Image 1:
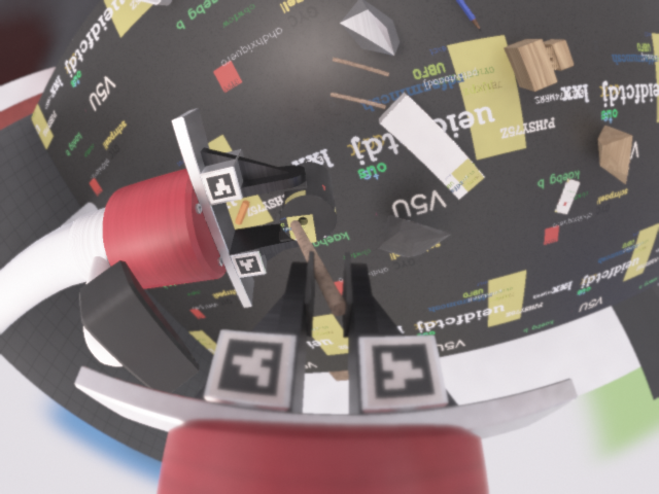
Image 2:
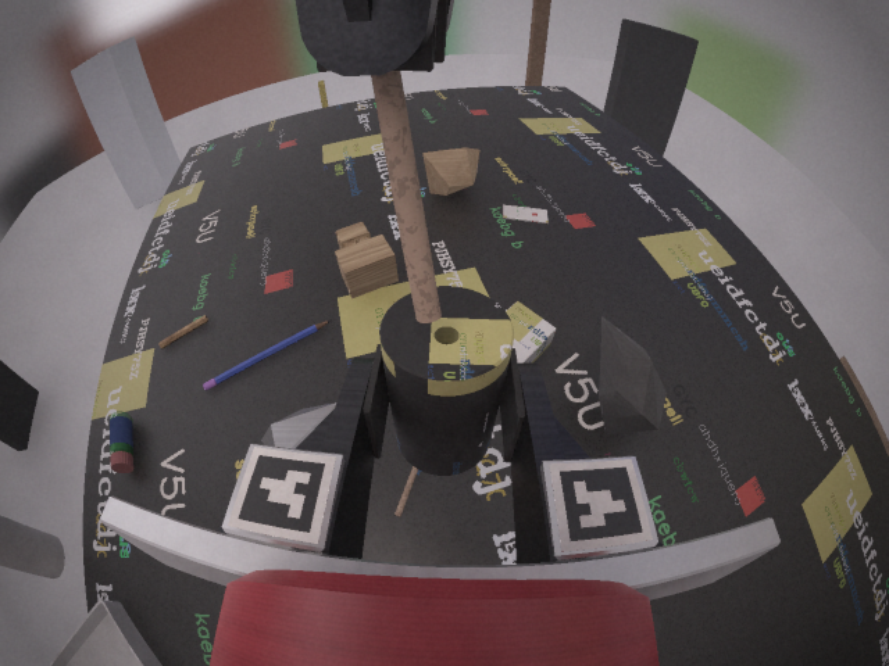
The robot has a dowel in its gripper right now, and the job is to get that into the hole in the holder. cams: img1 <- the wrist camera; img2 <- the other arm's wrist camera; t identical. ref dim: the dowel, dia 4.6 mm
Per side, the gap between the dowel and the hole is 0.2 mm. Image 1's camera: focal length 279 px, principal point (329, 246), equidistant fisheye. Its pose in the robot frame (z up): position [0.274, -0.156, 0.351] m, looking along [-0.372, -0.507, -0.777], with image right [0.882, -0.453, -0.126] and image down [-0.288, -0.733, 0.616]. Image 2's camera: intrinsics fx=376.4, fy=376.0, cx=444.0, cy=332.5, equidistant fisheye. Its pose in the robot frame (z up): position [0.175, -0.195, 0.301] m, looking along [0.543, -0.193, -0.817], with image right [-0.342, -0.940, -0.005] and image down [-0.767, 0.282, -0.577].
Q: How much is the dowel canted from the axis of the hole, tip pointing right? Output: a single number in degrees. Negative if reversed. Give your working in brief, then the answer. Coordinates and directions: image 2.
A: Tip at (428, 317)
30 mm back along its center line: (398, 148)
If it were straight, that would be at (427, 154)
The difference has a component of 33.0 px left
At about 6.83 px/mm, that's 33.0 / 6.83 = 4.8 mm
Its back end leans asin(4.8 / 30) = 9° that way, so its tip points right
So: 9
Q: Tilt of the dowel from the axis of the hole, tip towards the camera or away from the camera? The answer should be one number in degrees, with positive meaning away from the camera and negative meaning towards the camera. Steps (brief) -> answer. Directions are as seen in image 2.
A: If it were straight, the dowel would be seen about 48° from end-on
It's seen about 64° from end-on
Its back end leans 64 - 48 = 16° away from the camera, so its tip points towards the camera
So: -16
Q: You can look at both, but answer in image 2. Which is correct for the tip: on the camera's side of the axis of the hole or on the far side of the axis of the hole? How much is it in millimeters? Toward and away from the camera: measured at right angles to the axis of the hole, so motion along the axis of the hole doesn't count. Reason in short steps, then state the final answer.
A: Image 2: tip at (428, 317), hole at (446, 335)
Image 1: tip at (295, 224), hole at (302, 221)
Let g be the gap along the axis, d the offset away from image 2's camera, and s the offset to the right in image 2
s ≈ -3.4 mm
In image 2 it looks 3.2 mm out along the axis: 0.7 g + 0.71 d + 0.02 s = 3.2
In image 1 it looks -3.5 mm across the axis (right is positive): 0.97 d + 0.23 s = -3.5
Solving: g = 7.5 mm, d = -2.8 mm
So: Camera's side, 2.8 mm
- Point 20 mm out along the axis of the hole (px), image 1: (301, 246)
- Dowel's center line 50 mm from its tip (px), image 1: (326, 283)
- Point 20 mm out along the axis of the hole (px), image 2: (449, 250)
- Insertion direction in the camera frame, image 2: [-0.02, 0.71, 0.71]
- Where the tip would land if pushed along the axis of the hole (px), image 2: (429, 345)
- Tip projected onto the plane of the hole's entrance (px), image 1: (295, 216)
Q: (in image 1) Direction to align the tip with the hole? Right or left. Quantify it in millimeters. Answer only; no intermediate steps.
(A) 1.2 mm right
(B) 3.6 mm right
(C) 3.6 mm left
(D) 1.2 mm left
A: B
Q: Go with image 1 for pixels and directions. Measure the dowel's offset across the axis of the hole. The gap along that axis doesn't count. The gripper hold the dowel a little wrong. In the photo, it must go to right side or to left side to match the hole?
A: Right side
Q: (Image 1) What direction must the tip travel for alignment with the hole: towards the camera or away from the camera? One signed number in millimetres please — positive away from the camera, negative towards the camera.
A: 2.6
